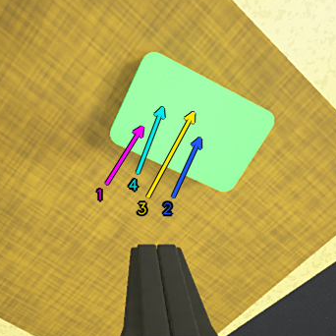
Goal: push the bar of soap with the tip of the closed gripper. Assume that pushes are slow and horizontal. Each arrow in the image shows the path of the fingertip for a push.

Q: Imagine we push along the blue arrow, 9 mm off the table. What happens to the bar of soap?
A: It slides, and turns counterclockwise by about 25° (seen from above).

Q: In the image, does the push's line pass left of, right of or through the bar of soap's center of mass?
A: Right of it

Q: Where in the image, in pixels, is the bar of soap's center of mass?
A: (187, 124)

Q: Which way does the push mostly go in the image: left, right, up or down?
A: up

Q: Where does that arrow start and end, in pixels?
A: From (173, 196) to (199, 139)
